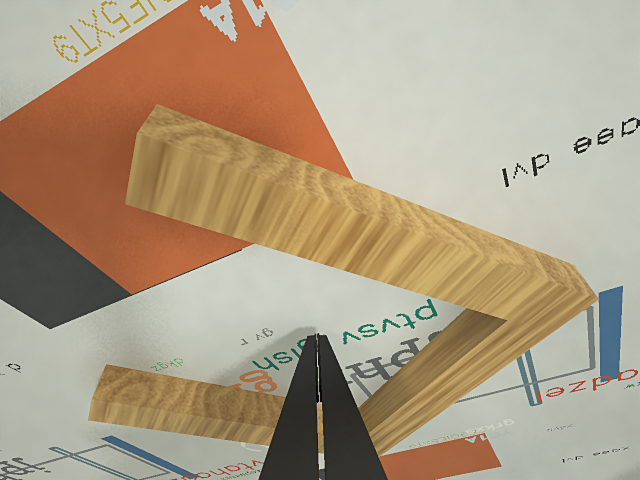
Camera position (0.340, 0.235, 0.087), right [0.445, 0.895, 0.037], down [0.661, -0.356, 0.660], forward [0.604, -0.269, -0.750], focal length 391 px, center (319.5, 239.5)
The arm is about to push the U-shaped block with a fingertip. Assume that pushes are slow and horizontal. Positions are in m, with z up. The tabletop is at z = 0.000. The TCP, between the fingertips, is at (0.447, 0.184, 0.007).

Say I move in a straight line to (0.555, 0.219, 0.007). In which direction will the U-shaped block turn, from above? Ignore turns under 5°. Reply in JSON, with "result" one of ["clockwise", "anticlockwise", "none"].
{"result": "none"}
